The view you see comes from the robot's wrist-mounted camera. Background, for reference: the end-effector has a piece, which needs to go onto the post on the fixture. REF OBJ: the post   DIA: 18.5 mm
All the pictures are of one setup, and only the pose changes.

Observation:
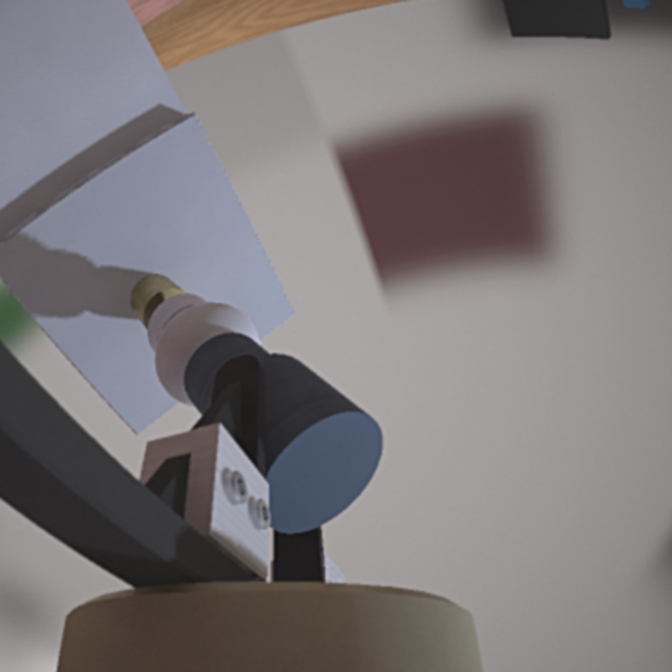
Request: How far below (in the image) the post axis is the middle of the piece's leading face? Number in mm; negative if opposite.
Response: 0
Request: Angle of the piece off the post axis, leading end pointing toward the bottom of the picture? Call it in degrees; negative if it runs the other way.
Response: 0.0
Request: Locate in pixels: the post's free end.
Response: [169, 314]
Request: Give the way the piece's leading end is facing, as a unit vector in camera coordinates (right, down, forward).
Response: [-0.50, -0.41, 0.76]

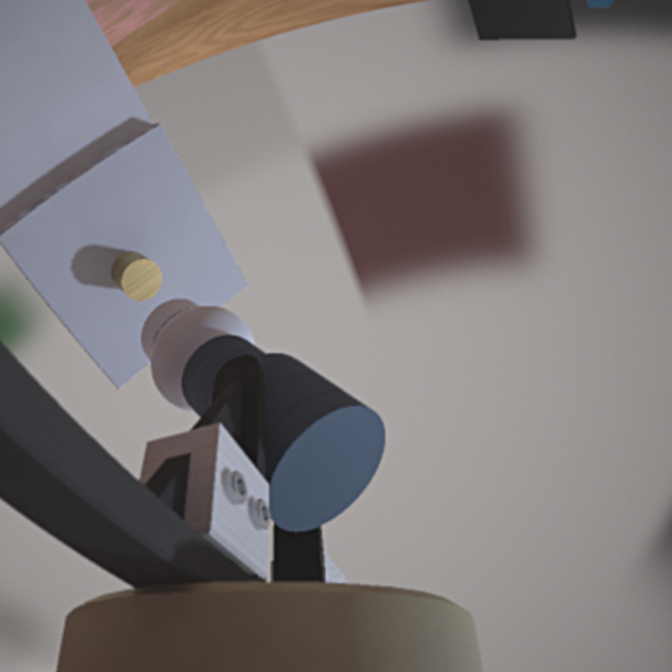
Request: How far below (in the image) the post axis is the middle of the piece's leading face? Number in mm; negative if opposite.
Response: 0
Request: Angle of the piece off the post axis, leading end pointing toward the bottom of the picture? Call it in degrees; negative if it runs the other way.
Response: 0.0
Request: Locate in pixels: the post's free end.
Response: [142, 280]
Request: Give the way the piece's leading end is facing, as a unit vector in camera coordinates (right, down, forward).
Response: [-0.54, -0.38, 0.75]

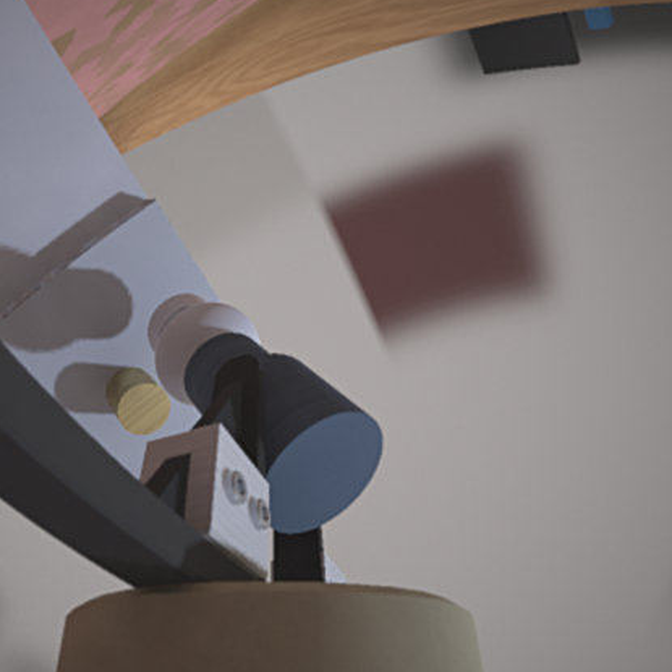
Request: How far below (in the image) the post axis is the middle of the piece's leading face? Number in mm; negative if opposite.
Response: -27
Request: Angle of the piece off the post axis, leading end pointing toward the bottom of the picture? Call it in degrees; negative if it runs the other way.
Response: -8.5
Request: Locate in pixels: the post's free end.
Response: [144, 409]
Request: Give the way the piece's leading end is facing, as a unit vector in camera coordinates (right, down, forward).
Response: [-0.50, -0.41, 0.76]
